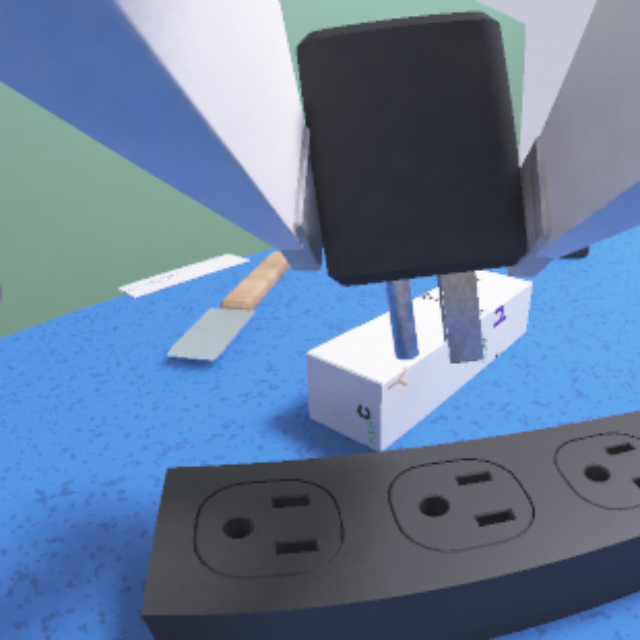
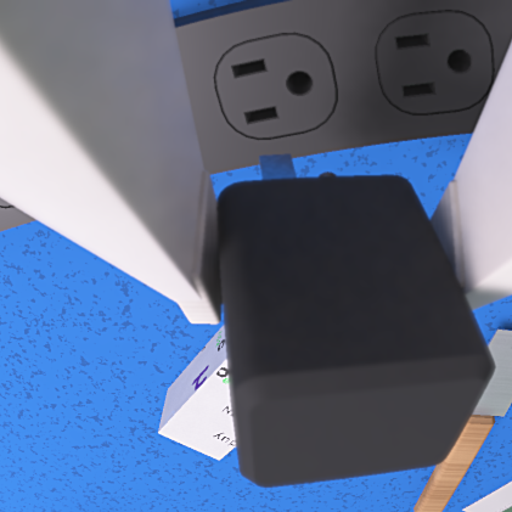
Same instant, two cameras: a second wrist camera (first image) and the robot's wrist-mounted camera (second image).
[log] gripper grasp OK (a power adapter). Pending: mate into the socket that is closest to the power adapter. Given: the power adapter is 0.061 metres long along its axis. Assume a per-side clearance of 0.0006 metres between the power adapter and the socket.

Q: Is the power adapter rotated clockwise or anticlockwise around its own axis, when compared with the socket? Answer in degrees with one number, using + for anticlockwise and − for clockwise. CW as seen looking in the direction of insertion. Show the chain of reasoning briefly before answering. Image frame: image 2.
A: Across its tip, its midline runs from (259, 183) to (337, 179)
Matched to the socket, that would run from (260, 190) to (337, 172)
So it's rolled about 13° clockwise
Answer: -13

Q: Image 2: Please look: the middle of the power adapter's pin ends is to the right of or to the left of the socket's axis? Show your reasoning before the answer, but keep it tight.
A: Tip at (298, 181), socket at (276, 87)
Gap along the axis ≈ 27.9 mm
Pushed straight in, it lands at (300, 133)
Its miss has a component of 27.9 px to the right
Scale that way ≈ 4.05 px/mm
Offset = 27.9 / 4.05 = 6.9 mm
Answer: right

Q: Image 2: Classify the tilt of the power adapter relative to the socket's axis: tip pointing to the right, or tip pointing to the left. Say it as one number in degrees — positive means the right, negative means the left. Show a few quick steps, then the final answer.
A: Tip at (298, 181)
50 mm back along its center line: (347, 374)
If it were straight, that would be at (294, 343)
The difference has a component of 58.1 px to the right
At about 7.01 px/mm, that's 58.1 / 7.01 = 8.3 mm
Its back end leans asin(8.3 / 50) = 10° that way, so its tip points to the left
Answer: -10

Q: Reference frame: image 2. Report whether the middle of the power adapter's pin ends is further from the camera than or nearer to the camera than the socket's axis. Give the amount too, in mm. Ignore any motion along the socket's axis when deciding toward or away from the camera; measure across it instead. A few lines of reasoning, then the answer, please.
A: Image 2: tip at (298, 181), socket at (276, 87)
Image 1: tip at (436, 353), socket at (460, 500)
Let g be the gap along the axis, d the offset away from image 2's camera, and s the offset to the right in image 2
s ≈ 6.9 mm
In image 2 it looks 18.7 mm out along the axis: 0.28 g + 0.96 d - 0.08 s = 18.7
In image 1 it looks 27.8 mm out along the axis: 0.73 g + 0.68 d - 0.09 s = 27.8
Solving: g = 27.8 mm, d = 11.9 mm
Answer: 11.9 mm further

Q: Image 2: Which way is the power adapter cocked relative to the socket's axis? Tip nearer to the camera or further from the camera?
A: nearer

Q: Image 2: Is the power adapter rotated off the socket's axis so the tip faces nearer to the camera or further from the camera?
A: nearer
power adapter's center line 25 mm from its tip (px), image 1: (421, 226)
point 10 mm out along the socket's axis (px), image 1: (466, 464)
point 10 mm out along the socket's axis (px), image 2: (274, 99)
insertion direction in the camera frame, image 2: [0.01, -0.71, 0.71]
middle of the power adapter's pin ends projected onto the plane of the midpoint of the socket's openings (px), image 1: (428, 463)

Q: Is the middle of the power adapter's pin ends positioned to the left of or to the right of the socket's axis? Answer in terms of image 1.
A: left

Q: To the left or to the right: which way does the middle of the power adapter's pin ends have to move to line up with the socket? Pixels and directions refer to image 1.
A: right
